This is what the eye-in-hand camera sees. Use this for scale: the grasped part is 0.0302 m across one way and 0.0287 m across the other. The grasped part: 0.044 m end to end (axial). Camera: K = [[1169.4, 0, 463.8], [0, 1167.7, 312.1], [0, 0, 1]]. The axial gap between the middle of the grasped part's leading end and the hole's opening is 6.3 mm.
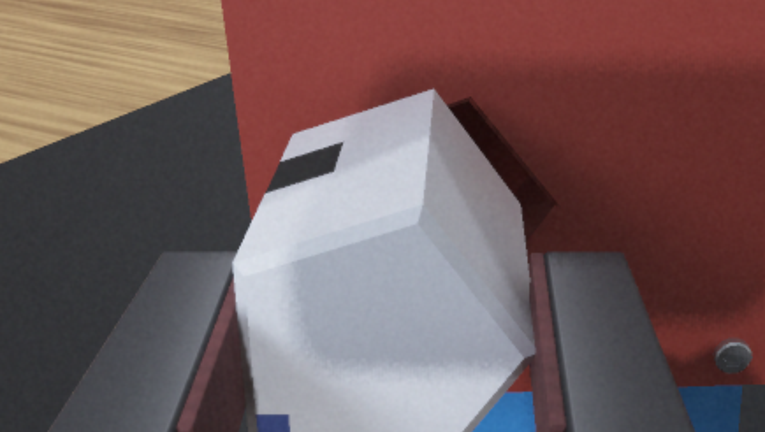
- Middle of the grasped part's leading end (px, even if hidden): (397, 201)
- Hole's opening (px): (436, 211)
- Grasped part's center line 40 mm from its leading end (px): (376, 338)
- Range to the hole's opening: 16.0 cm
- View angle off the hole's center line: 24°
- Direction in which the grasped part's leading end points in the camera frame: [0.00, -0.42, 0.91]
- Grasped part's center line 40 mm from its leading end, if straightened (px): (377, 362)
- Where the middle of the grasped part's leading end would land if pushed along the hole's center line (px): (400, 182)
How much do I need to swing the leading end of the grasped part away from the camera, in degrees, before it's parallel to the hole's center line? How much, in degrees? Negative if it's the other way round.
-4
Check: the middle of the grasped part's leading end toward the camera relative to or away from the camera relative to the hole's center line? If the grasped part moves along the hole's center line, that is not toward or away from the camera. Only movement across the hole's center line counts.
Toward
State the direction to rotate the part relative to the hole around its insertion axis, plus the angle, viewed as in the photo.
counterclockwise, 2°
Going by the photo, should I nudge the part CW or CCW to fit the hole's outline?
Nudge it 2° CCW.
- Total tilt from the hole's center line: 4°
